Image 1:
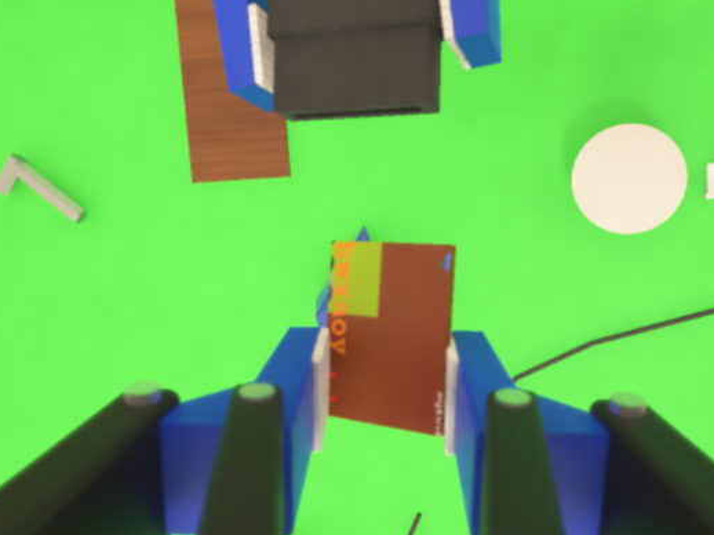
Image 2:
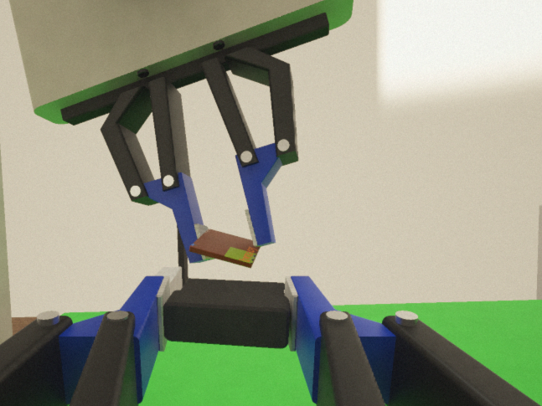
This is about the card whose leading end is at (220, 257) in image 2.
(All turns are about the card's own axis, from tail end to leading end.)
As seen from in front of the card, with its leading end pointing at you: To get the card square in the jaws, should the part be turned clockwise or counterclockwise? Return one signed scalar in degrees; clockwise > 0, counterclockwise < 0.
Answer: -30

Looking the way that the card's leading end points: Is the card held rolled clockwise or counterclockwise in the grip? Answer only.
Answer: counterclockwise
